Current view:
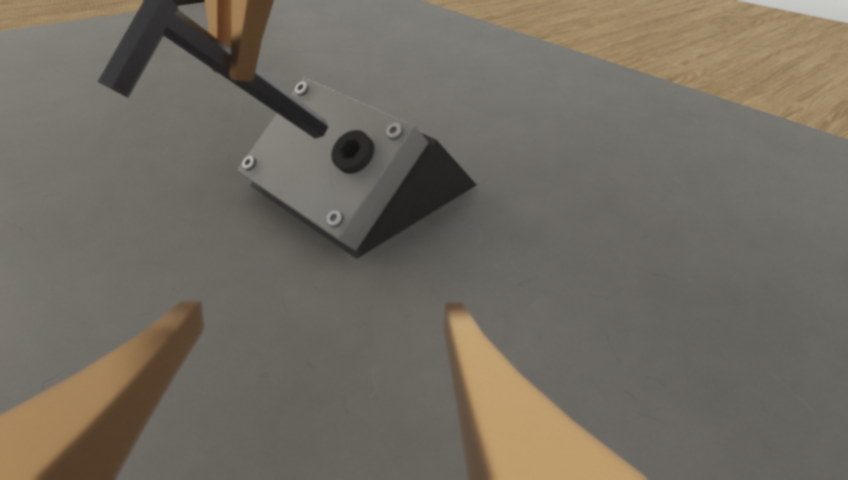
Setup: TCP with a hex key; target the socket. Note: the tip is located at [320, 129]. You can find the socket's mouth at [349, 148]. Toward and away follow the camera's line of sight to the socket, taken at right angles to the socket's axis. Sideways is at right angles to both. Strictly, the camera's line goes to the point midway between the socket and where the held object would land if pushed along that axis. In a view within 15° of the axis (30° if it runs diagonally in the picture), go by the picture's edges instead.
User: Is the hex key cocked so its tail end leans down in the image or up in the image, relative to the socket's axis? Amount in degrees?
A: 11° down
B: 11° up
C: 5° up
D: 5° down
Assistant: D
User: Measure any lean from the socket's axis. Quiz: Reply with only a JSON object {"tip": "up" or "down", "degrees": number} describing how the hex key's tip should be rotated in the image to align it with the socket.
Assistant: {"tip": "down", "degrees": 5}
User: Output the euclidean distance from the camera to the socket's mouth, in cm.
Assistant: 18.7 cm
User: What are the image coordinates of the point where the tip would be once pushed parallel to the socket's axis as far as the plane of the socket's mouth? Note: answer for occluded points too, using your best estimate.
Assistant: [336, 144]
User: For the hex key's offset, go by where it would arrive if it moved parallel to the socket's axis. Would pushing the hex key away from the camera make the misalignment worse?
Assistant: Yes
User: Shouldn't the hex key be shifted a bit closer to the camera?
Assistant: Yes
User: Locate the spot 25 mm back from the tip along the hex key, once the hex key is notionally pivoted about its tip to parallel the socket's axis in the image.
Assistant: [274, 87]
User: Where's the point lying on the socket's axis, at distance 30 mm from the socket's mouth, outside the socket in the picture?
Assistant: [298, 101]
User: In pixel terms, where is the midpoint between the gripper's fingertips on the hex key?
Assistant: [231, 76]
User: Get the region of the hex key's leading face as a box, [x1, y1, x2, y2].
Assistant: [313, 121, 328, 137]
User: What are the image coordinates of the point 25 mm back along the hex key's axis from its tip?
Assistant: [269, 92]
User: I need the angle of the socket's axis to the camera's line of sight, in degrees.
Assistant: 45
